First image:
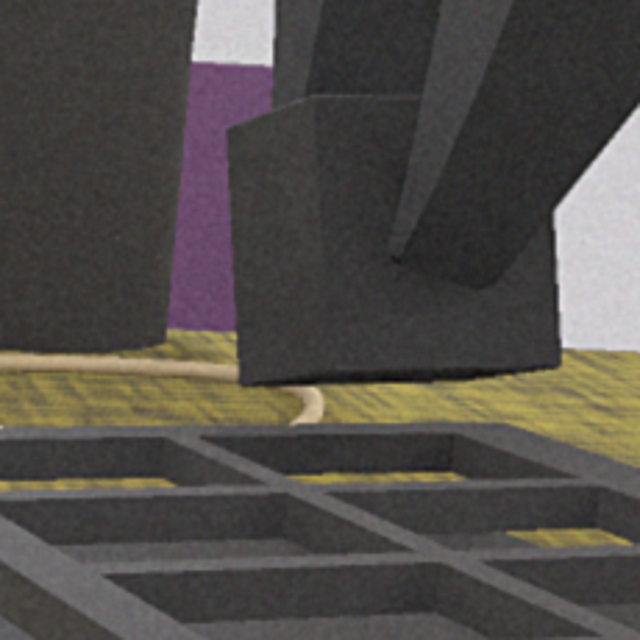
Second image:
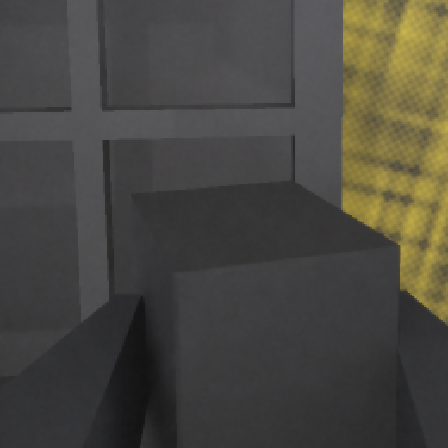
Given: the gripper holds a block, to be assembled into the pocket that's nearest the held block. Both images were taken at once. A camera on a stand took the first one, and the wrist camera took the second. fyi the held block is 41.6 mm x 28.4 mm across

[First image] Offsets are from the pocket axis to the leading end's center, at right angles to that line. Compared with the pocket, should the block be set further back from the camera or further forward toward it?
Further forward
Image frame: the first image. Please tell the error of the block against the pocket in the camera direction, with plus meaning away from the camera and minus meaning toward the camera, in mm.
+3.9 mm
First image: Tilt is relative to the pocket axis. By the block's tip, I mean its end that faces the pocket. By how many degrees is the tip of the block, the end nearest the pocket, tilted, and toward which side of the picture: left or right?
8.5° to the right
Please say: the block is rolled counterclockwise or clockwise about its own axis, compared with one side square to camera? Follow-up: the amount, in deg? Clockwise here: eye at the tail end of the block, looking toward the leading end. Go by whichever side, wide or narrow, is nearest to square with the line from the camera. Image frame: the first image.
31.6° counterclockwise
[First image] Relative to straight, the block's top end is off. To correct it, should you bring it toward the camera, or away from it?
toward
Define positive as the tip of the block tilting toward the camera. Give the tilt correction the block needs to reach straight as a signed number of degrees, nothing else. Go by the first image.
-12.1
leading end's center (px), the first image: x=398, y=378
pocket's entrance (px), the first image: x=383, y=456
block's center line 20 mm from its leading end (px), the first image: x=392, y=251
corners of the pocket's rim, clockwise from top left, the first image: x=193, y=436, x=455, y=432, x=580, y=477, x=302, y=484
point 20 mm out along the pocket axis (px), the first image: x=396, y=330
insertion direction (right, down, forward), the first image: [-0.06, 0.97, 0.21]
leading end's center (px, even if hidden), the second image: x=215, y=302
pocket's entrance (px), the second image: x=202, y=263
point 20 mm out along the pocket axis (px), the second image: x=197, y=305
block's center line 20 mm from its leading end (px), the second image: x=246, y=350
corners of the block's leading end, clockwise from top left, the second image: x=132, y=196, x=288, y=182, x=291, y=398, x=140, y=427
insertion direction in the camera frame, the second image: [-0.08, -0.12, 0.99]
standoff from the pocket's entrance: 11.9 mm
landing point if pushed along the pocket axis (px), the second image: x=217, y=278
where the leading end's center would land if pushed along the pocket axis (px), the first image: x=390, y=452
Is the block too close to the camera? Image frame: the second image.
No.
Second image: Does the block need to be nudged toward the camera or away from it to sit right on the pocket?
Toward it
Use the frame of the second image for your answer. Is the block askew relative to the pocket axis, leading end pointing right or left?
left
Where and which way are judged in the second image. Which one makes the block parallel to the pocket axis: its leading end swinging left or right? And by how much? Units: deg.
14.5° right
